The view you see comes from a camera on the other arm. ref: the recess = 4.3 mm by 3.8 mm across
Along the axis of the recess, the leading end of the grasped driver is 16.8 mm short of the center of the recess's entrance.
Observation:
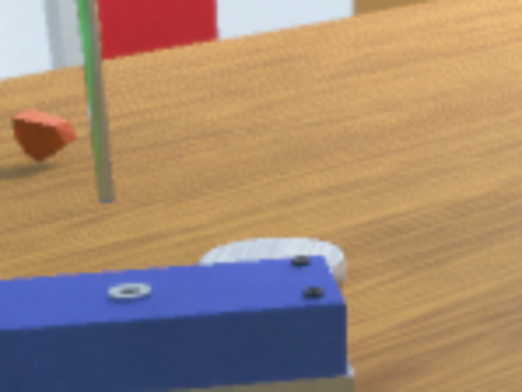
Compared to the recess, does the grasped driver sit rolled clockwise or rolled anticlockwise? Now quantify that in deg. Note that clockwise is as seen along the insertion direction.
Unclear from this view: probably between 24 degrees clockwise and 61 degrees anticlockwise. I'd look again from closer, or from another side.

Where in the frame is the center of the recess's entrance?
[129, 290]

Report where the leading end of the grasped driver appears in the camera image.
[106, 201]

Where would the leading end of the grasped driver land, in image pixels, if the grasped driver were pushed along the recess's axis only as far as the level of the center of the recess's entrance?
[116, 287]

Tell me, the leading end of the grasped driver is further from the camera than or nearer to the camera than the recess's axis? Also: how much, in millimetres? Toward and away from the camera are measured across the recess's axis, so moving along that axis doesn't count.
Hard to tell from this view: probably between 4 mm nearer and 6 mm further. I'd look again from closer, or from another side.

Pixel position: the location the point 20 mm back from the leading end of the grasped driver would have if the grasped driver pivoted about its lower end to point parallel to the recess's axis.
[95, 91]
